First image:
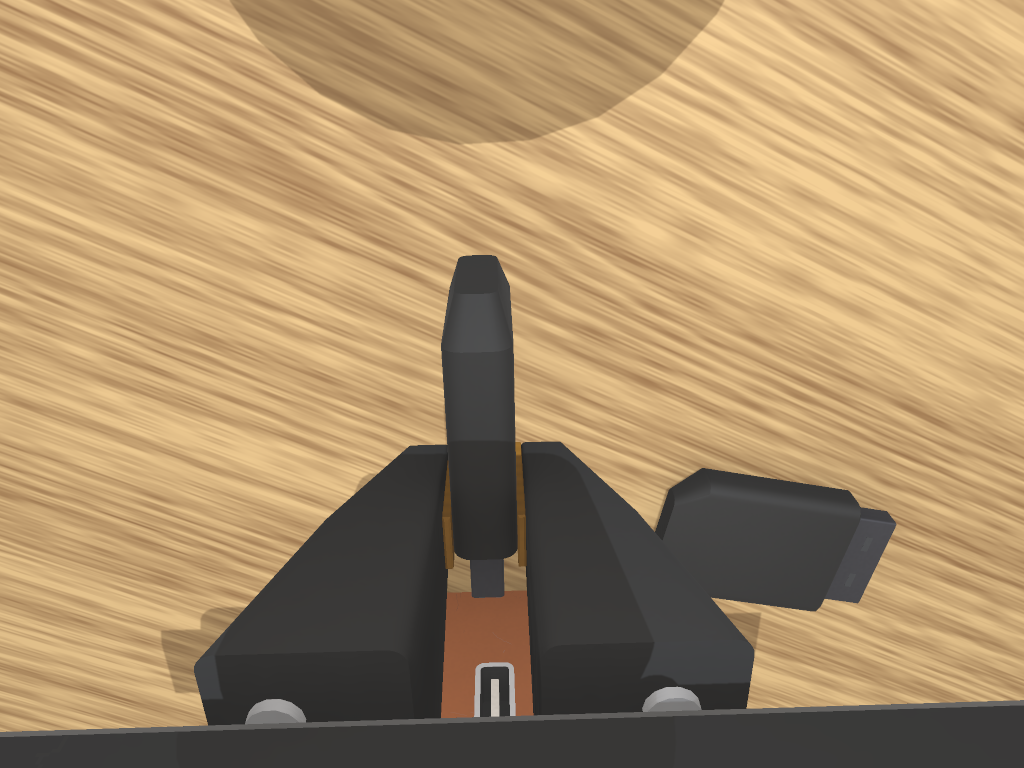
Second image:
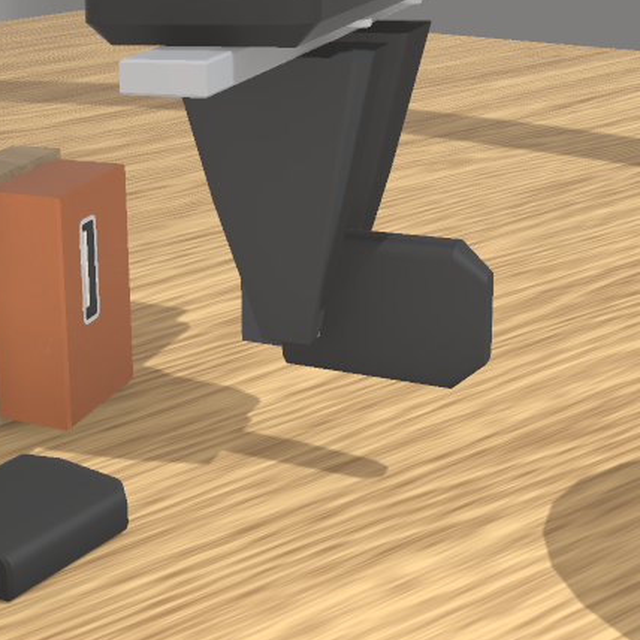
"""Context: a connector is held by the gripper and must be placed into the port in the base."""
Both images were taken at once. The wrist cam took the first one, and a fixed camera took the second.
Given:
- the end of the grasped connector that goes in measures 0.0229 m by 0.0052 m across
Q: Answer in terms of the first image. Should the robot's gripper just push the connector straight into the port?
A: Yes. It's lined up and straight, so guide it straight in.
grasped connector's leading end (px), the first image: (488, 553)
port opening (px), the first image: (494, 712)
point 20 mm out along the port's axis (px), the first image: (491, 633)
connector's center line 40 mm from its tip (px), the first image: (479, 336)
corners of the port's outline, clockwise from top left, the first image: (480, 667), (508, 666), (511, 764), (479, 765)
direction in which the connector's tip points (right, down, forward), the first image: [0.02, 0.90, 0.44]
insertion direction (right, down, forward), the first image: [0.02, 0.90, 0.43]
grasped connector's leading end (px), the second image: (245, 288)
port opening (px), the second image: (89, 269)
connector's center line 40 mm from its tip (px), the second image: (436, 311)
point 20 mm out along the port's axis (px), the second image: (168, 279)
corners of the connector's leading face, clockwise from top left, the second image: (239, 241), (248, 234), (250, 333), (241, 341)
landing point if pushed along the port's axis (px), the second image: (89, 268)
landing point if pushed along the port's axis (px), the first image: (495, 713)
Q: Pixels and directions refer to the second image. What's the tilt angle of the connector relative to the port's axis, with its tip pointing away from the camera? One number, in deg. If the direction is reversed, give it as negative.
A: 0
